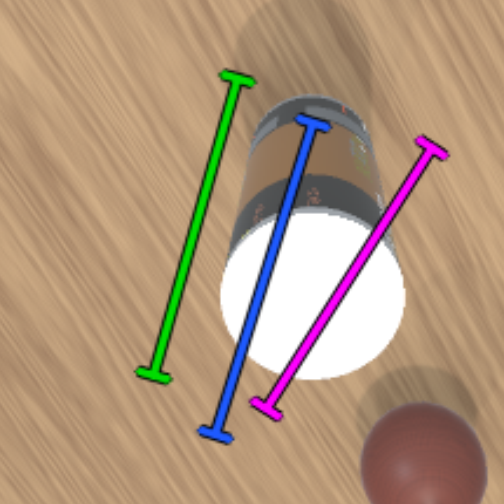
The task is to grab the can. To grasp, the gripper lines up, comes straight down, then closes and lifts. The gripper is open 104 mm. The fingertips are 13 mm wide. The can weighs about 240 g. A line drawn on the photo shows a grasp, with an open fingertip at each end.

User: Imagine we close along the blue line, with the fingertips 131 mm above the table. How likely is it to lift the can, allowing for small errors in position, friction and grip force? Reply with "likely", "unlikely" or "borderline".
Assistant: likely
